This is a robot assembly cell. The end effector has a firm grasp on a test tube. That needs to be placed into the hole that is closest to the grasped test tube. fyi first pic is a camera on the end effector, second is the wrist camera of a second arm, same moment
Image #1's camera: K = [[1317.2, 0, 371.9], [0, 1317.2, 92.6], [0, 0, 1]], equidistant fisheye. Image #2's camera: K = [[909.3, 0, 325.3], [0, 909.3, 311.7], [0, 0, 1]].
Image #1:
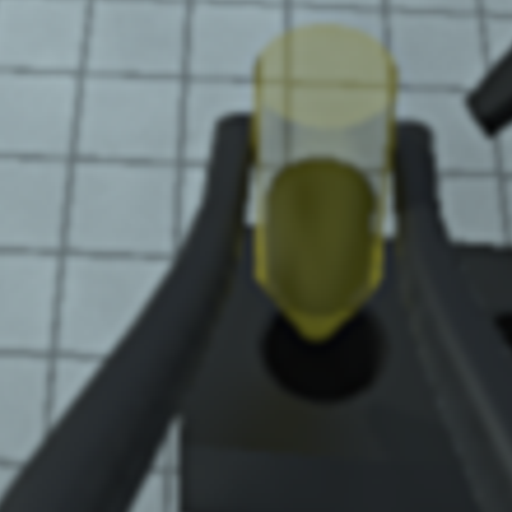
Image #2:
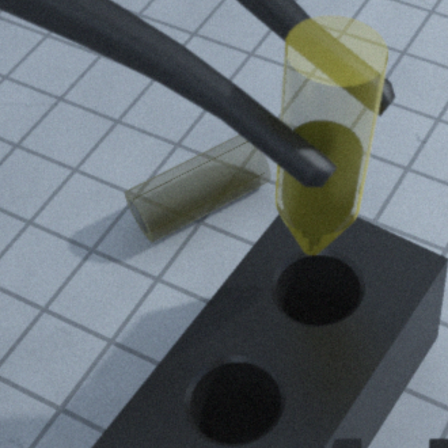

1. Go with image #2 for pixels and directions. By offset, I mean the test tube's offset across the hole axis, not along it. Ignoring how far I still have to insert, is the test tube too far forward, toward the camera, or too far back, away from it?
It's too far back.
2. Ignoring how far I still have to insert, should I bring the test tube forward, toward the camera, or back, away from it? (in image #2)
I should bring it forward.
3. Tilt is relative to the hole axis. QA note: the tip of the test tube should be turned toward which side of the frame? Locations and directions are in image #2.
Right
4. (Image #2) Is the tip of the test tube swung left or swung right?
It's swung left.
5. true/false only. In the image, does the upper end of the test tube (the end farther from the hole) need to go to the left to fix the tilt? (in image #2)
true
